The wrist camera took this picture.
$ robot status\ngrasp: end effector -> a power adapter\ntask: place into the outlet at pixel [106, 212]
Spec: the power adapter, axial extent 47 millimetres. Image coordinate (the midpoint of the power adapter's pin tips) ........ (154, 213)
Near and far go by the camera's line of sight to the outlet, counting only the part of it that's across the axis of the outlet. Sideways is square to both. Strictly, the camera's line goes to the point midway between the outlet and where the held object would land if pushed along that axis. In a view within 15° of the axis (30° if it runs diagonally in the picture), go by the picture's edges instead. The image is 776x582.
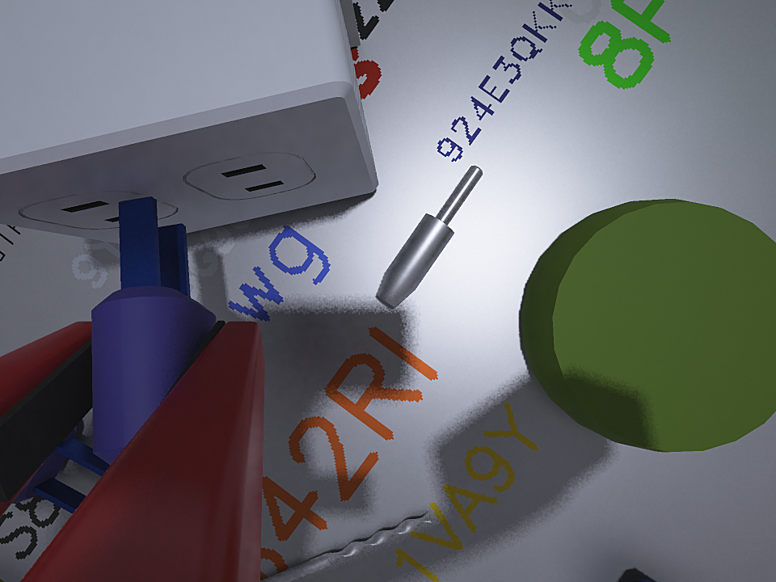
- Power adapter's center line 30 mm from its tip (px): (161, 363)
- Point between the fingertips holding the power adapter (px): (173, 343)
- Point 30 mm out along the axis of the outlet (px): (135, 355)
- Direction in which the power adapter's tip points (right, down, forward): [-0.17, -0.95, 0.25]
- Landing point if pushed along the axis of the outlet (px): (151, 198)
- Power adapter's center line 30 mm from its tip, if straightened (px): (184, 361)

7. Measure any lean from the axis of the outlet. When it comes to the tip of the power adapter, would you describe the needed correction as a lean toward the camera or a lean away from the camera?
Toward

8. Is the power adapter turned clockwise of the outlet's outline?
Yes.

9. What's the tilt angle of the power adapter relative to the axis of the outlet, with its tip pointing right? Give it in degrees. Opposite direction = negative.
8

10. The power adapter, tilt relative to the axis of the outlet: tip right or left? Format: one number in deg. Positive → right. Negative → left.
8

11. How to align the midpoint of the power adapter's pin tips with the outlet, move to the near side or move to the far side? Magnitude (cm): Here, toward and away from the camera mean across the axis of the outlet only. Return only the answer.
Far side, 0.75 cm

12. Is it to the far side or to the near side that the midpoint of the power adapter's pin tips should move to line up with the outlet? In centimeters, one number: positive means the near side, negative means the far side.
-0.75

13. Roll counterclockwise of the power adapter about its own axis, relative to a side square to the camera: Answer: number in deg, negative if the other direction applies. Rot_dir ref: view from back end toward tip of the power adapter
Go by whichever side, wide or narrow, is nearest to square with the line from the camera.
25
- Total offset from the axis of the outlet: 1.13 cm
